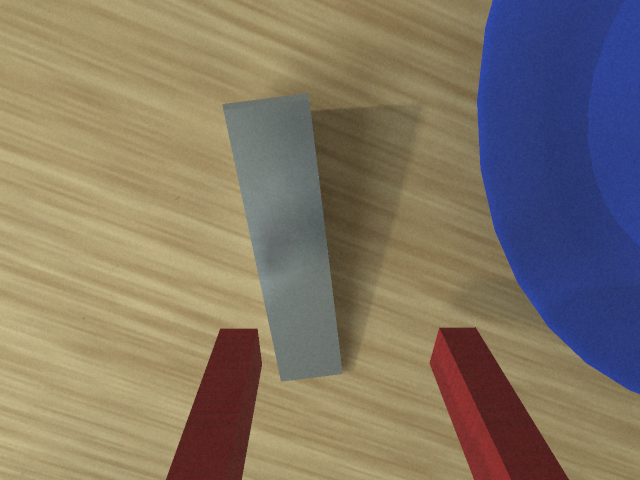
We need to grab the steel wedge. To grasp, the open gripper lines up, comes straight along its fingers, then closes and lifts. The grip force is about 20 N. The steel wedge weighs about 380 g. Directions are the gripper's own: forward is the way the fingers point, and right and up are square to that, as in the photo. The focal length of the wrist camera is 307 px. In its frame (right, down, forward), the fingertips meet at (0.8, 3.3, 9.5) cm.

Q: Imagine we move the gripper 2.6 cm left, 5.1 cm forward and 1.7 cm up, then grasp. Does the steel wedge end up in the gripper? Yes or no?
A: Yes

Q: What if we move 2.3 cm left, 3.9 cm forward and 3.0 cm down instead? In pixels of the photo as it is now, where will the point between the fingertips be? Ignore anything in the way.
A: (286, 324)

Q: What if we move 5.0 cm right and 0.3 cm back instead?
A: (510, 352)
